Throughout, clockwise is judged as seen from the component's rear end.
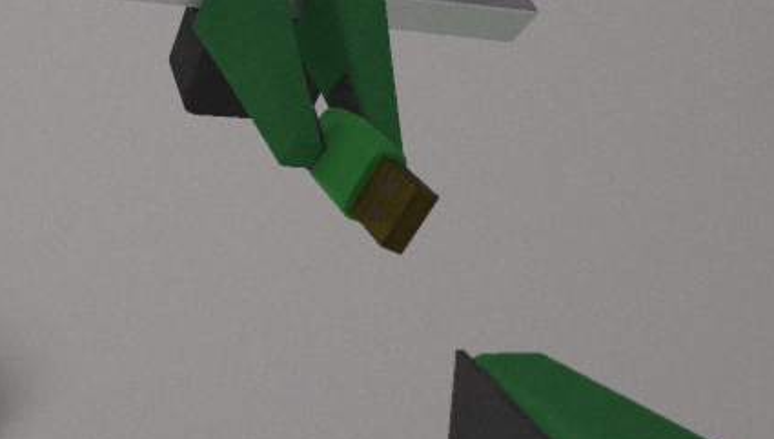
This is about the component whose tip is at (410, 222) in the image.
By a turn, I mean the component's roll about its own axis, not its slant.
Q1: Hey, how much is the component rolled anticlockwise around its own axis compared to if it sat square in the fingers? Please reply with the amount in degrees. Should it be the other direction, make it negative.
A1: 17
